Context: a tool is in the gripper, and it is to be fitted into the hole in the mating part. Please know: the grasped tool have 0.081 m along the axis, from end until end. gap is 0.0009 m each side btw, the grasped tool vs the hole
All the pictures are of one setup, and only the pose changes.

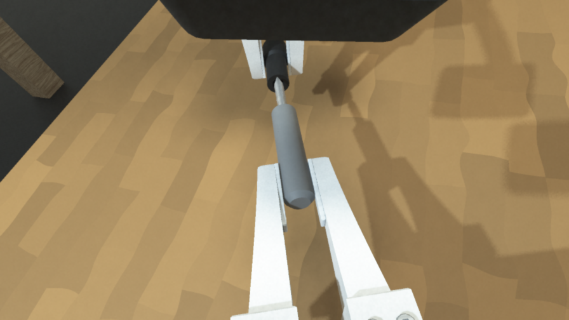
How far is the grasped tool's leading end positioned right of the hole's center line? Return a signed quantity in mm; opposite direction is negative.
0
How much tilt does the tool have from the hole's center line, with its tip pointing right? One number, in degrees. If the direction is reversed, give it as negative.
-2
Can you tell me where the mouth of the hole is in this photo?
(278, 84)
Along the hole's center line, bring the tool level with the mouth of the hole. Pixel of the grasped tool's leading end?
(277, 75)

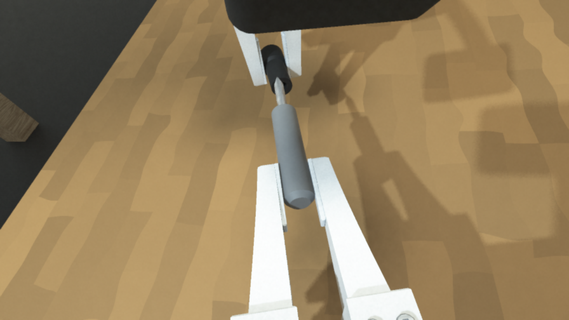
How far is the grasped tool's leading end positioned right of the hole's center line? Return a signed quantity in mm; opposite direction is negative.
-1
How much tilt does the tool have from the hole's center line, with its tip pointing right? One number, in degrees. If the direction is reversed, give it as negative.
5
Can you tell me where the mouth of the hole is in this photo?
(281, 86)
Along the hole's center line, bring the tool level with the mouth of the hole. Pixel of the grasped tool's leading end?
(274, 70)

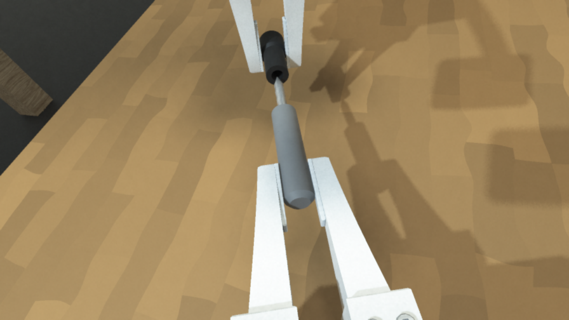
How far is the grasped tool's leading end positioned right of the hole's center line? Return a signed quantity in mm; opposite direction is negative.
0
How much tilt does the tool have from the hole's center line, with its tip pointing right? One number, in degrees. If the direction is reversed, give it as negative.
0
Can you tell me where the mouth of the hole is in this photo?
(277, 75)
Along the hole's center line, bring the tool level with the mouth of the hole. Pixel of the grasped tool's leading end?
(276, 75)

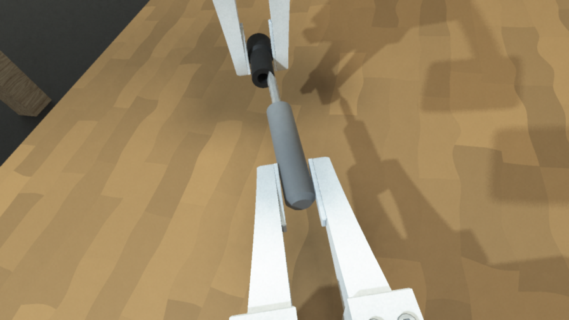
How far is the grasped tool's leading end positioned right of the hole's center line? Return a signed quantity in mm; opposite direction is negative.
4
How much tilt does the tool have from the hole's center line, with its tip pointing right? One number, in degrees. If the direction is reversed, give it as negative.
-3
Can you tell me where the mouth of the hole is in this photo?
(263, 78)
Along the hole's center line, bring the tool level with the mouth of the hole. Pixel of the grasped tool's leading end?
(269, 70)

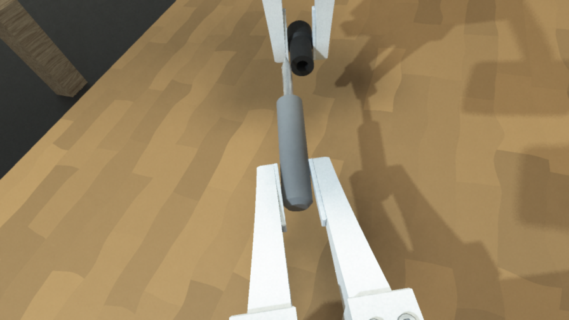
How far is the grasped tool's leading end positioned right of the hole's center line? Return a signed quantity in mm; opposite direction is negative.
-8
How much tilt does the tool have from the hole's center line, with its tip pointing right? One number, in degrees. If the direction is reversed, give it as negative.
-1
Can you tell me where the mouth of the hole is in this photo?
(302, 66)
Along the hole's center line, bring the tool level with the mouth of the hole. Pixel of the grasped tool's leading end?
(285, 54)

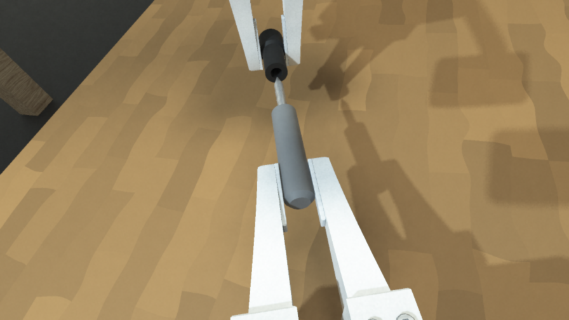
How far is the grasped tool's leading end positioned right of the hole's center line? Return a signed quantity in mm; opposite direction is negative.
0
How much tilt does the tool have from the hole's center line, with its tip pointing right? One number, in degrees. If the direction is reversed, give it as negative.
0
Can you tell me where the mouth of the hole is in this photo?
(276, 73)
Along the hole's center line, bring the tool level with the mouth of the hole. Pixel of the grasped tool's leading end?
(276, 73)

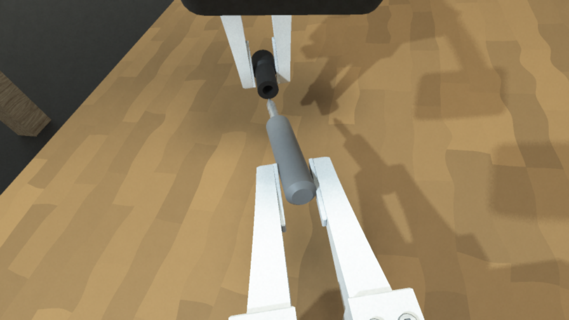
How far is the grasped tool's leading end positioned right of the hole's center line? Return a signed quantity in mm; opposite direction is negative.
0
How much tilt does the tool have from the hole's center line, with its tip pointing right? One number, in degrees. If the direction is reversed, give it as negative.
-4
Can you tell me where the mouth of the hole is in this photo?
(268, 90)
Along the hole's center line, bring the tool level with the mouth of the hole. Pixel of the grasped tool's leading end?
(267, 89)

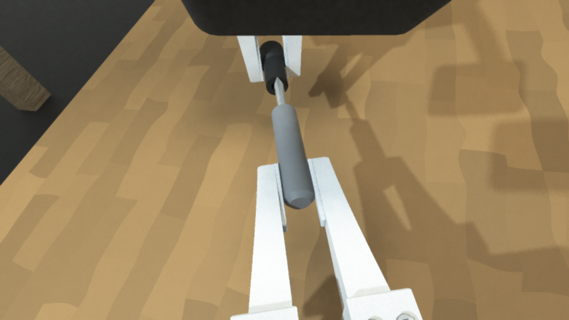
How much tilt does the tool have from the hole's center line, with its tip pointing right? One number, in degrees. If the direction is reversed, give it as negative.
0
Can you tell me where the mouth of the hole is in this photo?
(277, 86)
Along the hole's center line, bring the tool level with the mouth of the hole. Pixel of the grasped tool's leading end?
(277, 76)
